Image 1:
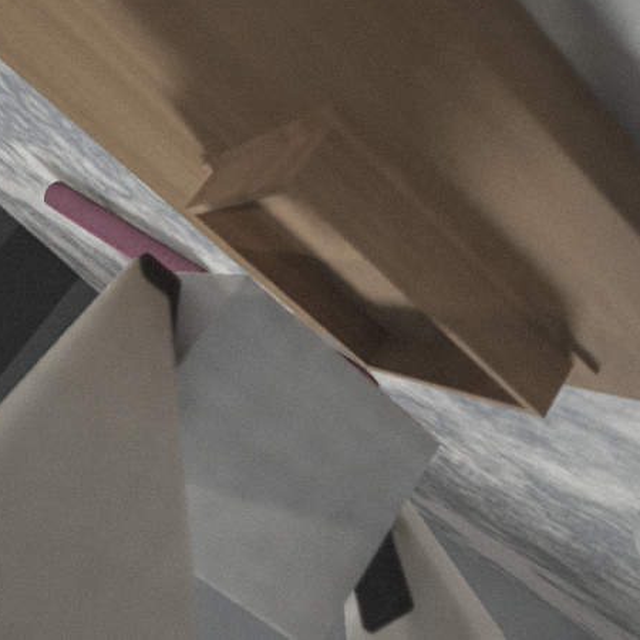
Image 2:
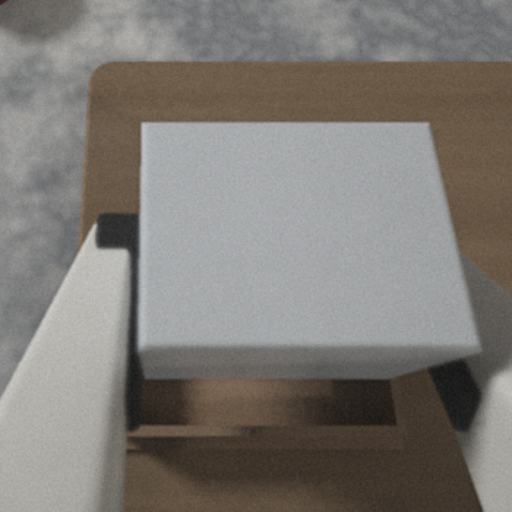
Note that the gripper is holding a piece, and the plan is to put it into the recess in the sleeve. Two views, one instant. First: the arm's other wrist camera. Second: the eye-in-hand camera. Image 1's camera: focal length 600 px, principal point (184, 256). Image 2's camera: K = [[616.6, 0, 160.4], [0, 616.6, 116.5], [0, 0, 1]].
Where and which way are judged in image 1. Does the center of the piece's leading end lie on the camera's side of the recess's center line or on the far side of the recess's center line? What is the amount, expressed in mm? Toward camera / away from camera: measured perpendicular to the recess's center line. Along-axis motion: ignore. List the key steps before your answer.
Image 1: leading end at (297, 346), recess at (339, 300)
Image 2: leading end at (259, 286), recess at (254, 315)
Let g be the gap along the axis, d the offset away from image 1's camera, and s the offset to the right in image 1
s ≈ -1.3 mm
In image 1 it looks 9.9 mm out along the axis: 0.96 g + 0.29 d = 9.9
In image 2 it looks -2.1 mm across the axis (right is positive): -0.93 d - 0.37 s = -2.1
Solving: g = 9.5 mm, d = 2.8 mm
Answer: 2.8 mm to the far side
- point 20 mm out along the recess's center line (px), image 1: (267, 405)
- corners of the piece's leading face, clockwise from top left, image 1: (181, 271), (248, 275), (436, 437), (330, 395)
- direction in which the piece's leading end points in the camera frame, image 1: [0.59, -0.78, 0.20]
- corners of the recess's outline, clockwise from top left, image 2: (131, 220), (364, 220), (397, 425), (126, 425)
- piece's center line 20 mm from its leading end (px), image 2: (279, 255)
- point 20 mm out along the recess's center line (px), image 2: (271, 291)
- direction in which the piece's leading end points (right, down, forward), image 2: [0.00, 0.47, 0.88]
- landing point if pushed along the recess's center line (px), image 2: (252, 298)
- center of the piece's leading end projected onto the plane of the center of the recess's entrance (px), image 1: (329, 299)
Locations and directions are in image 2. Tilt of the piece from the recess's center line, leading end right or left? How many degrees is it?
0 degrees
